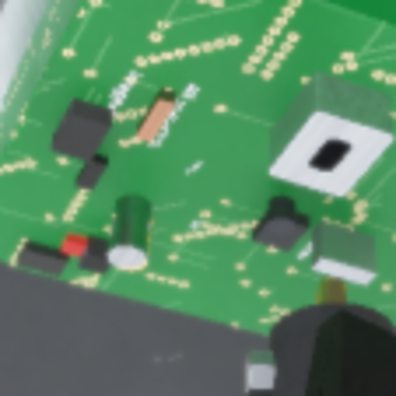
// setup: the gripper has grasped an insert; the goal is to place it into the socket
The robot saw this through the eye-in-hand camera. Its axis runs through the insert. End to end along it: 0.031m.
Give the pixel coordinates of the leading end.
(330, 288)

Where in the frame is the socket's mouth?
(330, 155)

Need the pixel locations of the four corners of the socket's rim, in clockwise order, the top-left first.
(330, 137), (353, 145), (330, 173), (306, 165)

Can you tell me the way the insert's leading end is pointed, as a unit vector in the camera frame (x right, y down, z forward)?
[0.01, -0.75, 0.67]

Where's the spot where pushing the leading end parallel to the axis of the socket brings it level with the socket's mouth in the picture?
(327, 171)

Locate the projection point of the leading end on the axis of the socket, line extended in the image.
(333, 272)

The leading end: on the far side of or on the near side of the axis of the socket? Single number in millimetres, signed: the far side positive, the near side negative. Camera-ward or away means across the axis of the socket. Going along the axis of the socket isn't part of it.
3.3

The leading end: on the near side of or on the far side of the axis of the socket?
Far side

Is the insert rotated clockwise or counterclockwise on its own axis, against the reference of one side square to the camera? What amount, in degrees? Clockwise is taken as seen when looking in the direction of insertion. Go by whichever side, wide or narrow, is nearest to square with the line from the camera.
Can't tell exactly from this view: probably between 26.0° clockwise and 2.0° counterclockwise. I'd look again from closer, or from another side.

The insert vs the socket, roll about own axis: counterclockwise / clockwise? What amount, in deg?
Unclear from this view: somewhere between 2.0° clockwise and 26.0° counterclockwise. A closer look or another angle would help.
